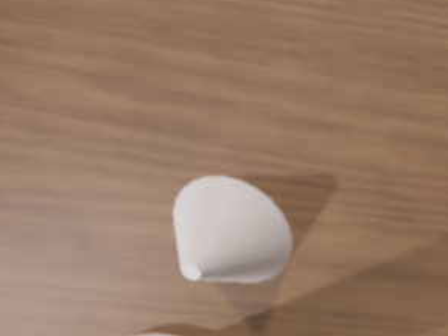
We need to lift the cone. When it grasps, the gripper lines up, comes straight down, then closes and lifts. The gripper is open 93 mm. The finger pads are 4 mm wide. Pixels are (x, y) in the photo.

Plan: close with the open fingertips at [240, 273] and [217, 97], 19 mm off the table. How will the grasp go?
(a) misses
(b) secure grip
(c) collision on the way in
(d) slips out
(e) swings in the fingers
c
